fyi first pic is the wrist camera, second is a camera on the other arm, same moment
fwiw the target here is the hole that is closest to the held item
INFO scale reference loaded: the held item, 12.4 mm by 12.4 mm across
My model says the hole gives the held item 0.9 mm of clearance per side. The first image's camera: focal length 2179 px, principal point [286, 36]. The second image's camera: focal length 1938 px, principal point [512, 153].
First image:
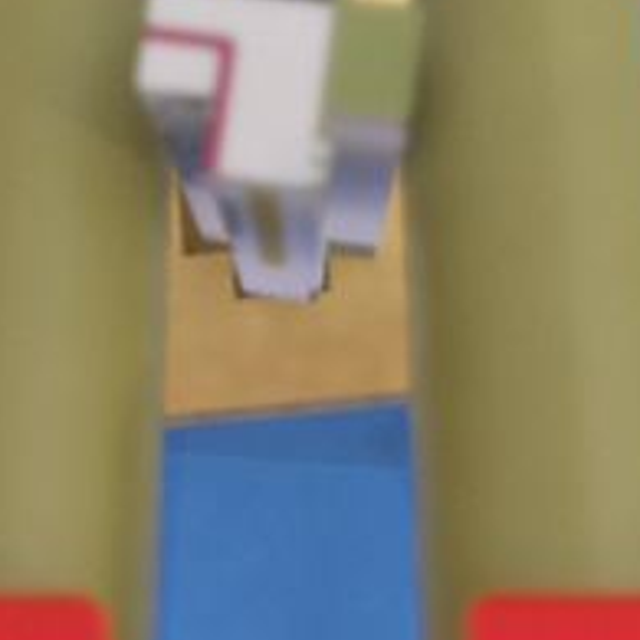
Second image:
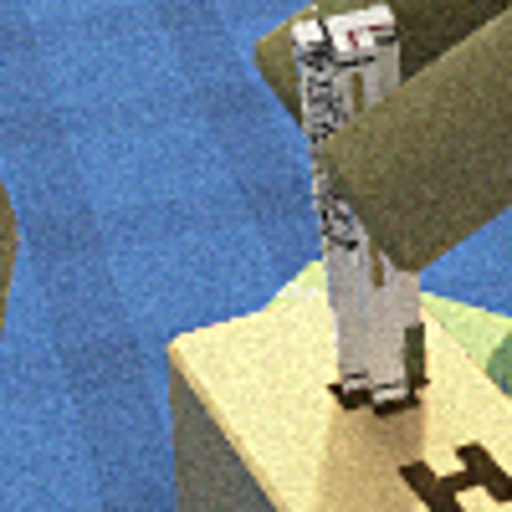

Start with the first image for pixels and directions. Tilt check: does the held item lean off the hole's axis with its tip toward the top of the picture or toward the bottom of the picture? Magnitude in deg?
7° down
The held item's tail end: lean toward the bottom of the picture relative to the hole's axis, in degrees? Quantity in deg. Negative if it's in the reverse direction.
-7
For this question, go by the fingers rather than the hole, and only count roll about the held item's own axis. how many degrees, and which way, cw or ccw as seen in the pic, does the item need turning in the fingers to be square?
8° ccw
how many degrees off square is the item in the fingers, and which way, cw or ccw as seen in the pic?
8° cw
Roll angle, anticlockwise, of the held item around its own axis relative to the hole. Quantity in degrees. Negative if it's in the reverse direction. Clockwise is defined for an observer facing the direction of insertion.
-14
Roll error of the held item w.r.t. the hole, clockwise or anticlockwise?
Clockwise
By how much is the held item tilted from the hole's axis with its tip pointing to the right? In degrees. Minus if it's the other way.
4
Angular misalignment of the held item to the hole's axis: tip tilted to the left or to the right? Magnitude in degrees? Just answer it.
4° right
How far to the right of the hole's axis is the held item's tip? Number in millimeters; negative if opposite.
1.4
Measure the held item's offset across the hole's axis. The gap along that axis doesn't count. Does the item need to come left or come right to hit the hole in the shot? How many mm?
Left, 1.4 mm
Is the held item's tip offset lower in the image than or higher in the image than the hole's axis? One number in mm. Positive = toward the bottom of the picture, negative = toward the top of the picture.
1.0
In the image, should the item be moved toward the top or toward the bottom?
Top
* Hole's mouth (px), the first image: [274, 199]
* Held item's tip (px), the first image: [293, 212]
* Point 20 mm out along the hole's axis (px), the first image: [289, 194]
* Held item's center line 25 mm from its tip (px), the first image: [290, 160]
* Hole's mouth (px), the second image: [379, 384]
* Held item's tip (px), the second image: [382, 369]
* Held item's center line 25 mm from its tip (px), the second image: [367, 237]
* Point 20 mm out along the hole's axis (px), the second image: [379, 270]
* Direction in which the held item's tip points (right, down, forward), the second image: [0.04, 0.80, 0.60]
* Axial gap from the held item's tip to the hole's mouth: 1.4 mm
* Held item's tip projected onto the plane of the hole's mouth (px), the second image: [382, 377]
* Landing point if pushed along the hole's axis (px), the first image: [292, 212]
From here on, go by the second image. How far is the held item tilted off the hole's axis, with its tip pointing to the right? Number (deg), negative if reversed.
5
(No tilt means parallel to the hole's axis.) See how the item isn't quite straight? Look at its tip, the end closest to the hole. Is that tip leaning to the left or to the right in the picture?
Right
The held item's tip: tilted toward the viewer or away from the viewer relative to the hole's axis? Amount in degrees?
6° away
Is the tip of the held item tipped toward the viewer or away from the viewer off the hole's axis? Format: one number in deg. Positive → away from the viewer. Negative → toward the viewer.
6
